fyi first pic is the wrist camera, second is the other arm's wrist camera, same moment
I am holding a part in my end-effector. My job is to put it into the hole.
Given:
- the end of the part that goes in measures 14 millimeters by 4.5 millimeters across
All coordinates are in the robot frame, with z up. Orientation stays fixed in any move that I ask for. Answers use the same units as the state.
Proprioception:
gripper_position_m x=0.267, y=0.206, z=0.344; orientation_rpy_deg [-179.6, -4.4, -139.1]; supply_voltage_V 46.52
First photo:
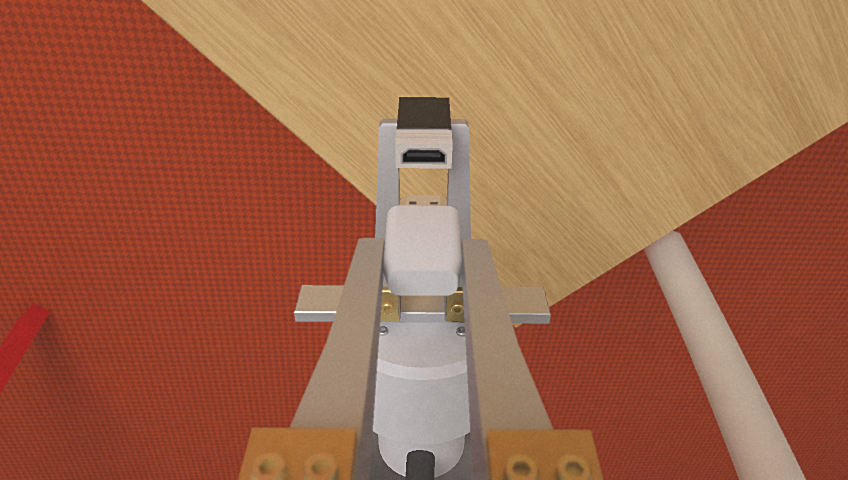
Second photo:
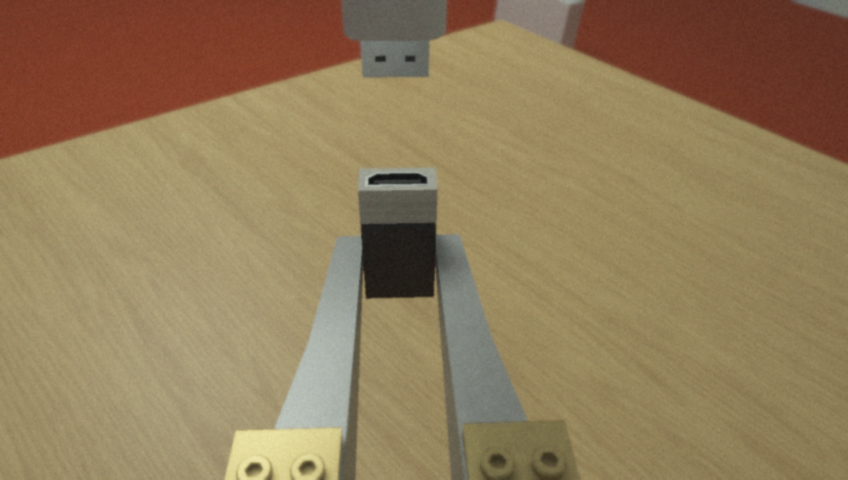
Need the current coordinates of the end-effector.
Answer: x=0.267, y=0.206, z=0.344
